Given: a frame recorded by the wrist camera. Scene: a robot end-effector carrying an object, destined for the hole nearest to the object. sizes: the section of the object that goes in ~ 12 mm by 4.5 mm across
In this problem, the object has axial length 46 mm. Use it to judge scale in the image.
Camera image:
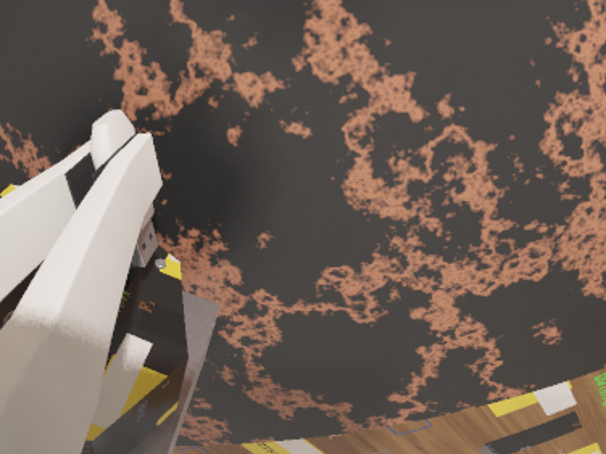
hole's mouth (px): (123, 279)
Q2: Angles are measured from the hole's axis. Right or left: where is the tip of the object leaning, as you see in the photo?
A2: right
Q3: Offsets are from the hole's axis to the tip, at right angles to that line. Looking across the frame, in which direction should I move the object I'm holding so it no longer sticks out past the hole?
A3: To the left.
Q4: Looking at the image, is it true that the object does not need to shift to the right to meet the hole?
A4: Yes
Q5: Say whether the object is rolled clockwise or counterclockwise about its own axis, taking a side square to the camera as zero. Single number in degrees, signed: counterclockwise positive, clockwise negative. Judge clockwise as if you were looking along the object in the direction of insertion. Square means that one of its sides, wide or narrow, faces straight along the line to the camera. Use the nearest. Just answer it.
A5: -35
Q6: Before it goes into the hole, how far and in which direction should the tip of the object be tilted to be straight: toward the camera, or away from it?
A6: 9° away from the camera
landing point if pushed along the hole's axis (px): (141, 289)
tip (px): (145, 255)
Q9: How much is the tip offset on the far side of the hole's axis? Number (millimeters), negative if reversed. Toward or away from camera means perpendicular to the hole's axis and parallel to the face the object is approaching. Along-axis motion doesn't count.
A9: -3
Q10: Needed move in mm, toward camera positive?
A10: -3 mm
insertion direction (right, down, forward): [-0.37, 0.83, 0.41]
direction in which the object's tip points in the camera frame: [0.03, 0.91, 0.42]
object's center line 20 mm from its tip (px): (129, 201)
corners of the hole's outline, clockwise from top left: (124, 265), (137, 271), (123, 294), (109, 288)
